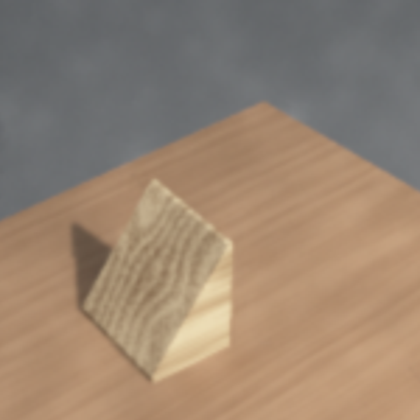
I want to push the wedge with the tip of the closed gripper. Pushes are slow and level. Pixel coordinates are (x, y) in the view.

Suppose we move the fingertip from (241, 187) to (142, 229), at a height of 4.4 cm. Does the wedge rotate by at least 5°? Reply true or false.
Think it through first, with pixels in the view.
In the view, it goes mostly left.
The center of mass is at (165, 289). Projected to the push's height, it's at (164, 235).
The push's line passes above the center of mass.
Pushing left, above the center of mass, turns it counterclockwise.
Answer: true
